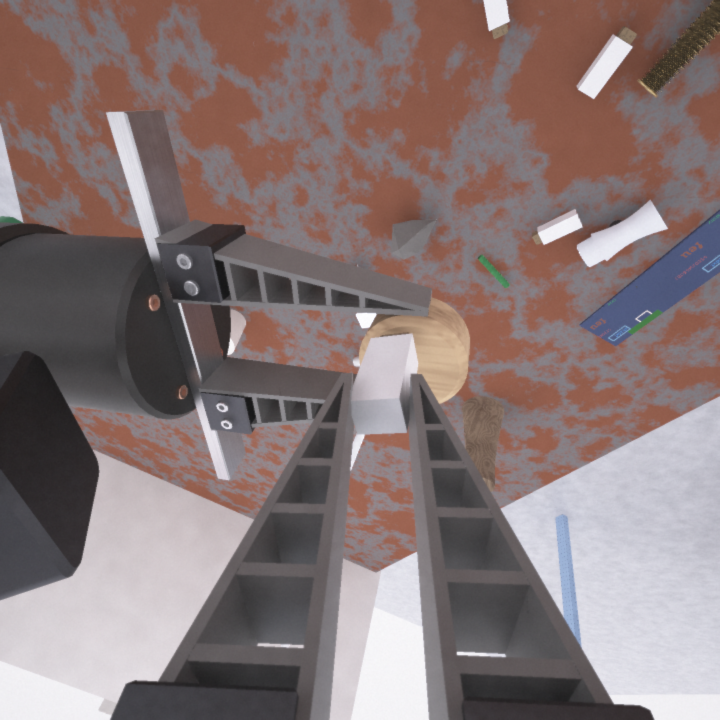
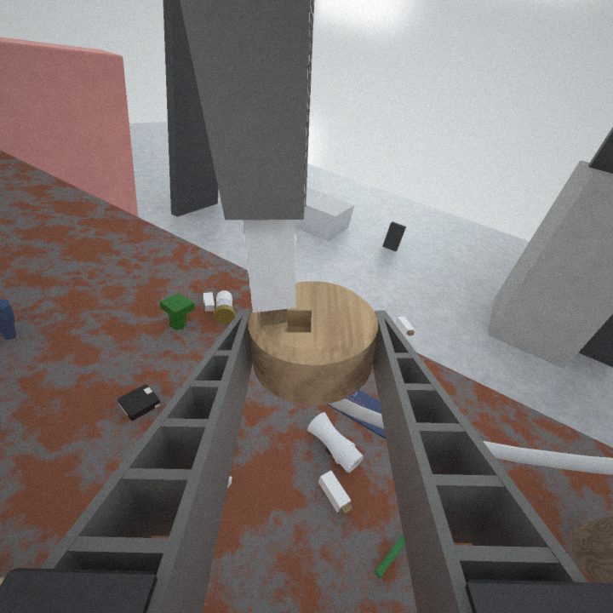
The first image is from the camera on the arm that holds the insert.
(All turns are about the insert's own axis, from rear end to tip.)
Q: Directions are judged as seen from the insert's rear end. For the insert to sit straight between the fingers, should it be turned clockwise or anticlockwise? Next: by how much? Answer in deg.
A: Clockwise, 12 deg
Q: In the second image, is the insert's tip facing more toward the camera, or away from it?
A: Away
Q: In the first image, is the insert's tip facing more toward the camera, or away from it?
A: Away
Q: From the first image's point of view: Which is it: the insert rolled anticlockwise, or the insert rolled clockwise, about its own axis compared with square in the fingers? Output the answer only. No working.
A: Anticlockwise
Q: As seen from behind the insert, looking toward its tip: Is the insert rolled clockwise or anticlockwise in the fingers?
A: Anticlockwise
